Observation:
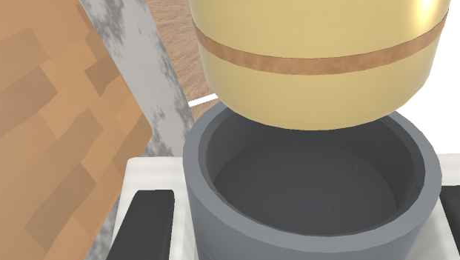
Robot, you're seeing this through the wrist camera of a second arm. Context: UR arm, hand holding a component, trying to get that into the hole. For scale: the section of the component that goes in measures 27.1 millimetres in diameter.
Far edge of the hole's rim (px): (316, 93)
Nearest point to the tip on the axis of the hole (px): (320, 69)
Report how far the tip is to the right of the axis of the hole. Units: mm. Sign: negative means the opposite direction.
-1
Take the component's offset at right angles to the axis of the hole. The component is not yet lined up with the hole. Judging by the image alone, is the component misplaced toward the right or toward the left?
Toward the left
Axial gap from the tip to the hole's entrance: 13 mm
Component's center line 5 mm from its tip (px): (313, 26)
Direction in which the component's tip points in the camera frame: [0.08, 0.70, 0.71]
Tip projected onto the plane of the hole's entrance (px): (302, 143)
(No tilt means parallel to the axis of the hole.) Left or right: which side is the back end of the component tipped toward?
Left
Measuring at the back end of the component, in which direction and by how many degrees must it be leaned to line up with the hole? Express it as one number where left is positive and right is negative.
-5.2°
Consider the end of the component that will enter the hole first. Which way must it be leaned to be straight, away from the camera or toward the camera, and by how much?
Toward the camera, 3.1°
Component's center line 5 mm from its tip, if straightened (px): (317, 26)
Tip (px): (312, 66)
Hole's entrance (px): (309, 147)
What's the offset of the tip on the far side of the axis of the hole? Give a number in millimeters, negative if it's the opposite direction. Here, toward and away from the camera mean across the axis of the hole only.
+1
